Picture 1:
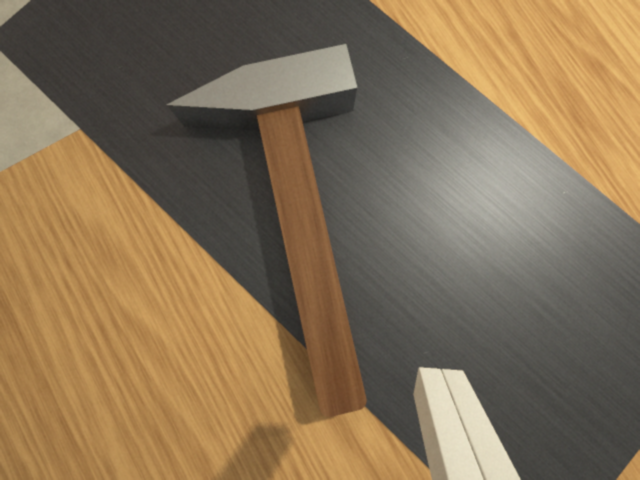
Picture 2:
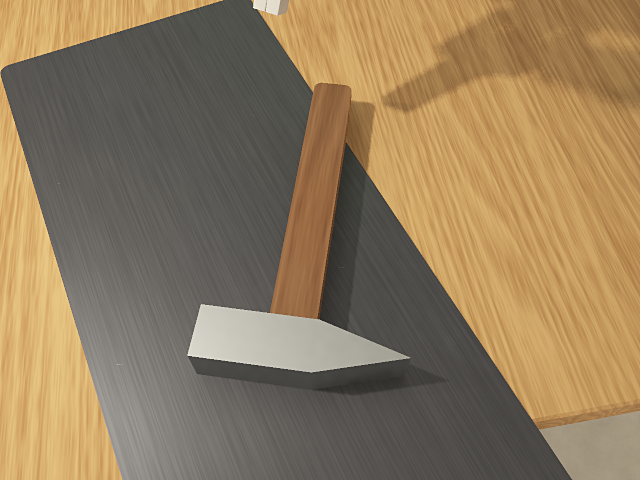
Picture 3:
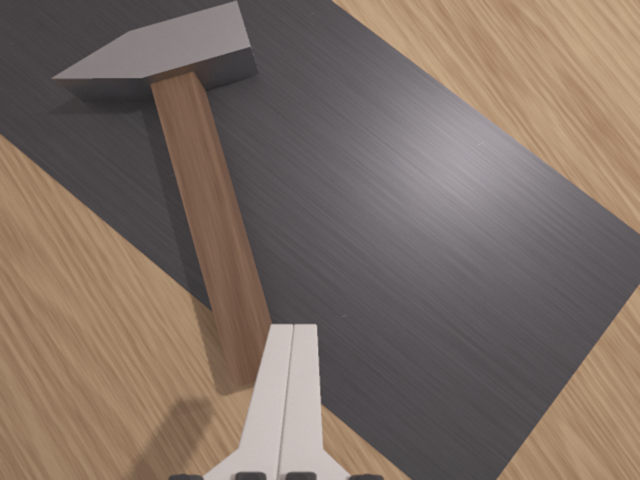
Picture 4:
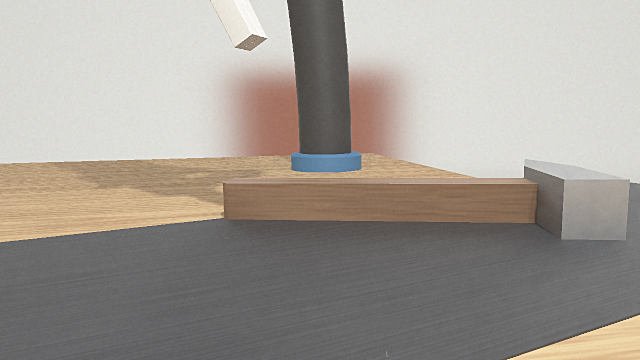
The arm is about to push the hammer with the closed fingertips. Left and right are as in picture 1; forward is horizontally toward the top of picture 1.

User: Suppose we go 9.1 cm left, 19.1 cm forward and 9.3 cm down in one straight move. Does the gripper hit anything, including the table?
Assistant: Yes.
